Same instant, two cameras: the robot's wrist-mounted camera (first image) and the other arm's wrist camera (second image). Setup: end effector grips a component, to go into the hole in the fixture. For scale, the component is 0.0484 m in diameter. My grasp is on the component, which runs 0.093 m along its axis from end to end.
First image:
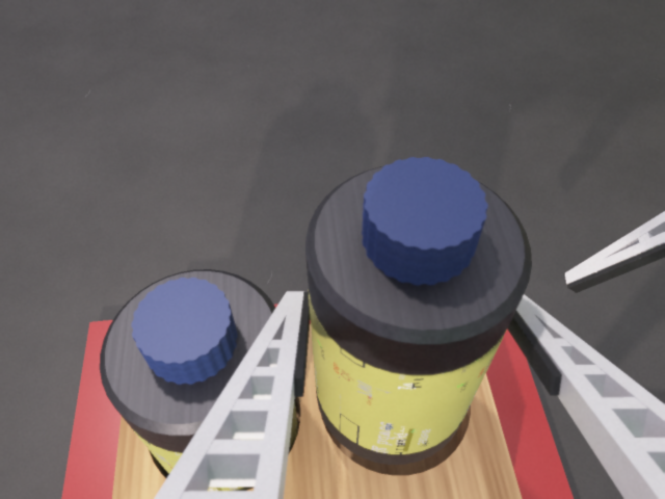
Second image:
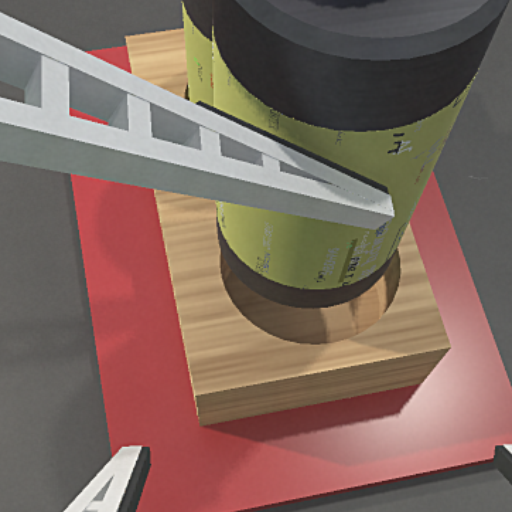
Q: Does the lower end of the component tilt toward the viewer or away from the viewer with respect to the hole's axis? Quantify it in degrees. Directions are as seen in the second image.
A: 0°
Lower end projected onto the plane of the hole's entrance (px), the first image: (387, 403)
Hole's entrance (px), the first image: (394, 397)
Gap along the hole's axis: 11.3 mm
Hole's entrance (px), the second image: (310, 261)
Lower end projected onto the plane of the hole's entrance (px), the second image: (301, 254)
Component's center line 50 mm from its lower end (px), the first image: (404, 312)
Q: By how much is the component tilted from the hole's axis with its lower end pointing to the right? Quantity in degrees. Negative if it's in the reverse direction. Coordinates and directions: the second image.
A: 0
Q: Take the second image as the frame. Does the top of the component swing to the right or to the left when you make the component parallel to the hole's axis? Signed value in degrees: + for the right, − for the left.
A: 0
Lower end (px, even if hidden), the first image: (390, 390)
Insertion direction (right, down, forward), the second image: [-0.02, 0.33, 0.94]
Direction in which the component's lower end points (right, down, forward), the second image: [-0.03, 0.33, 0.94]
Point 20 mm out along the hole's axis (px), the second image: (319, 220)
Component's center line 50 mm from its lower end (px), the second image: (335, 87)
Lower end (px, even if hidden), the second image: (305, 232)
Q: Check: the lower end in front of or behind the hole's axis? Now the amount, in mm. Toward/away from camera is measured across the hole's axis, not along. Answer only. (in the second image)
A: Behind, 1.6 mm
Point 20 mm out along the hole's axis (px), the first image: (399, 373)
